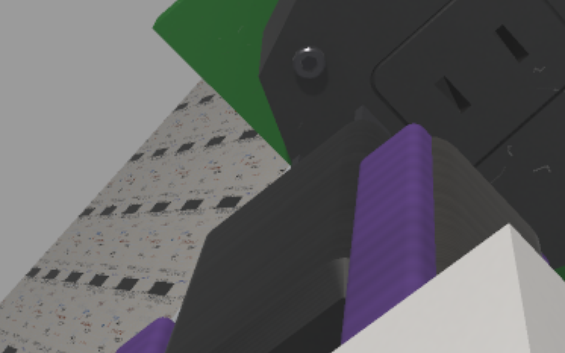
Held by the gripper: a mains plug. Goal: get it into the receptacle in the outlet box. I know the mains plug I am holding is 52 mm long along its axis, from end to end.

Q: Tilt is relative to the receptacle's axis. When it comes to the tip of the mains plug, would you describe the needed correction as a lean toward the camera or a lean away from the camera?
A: Away

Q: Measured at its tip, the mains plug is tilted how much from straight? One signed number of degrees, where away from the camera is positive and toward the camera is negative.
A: -3°

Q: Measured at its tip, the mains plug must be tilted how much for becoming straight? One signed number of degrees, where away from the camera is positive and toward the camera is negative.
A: +3°

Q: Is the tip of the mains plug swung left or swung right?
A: It's swung right.

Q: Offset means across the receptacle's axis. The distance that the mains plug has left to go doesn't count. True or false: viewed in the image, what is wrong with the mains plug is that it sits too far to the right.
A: False
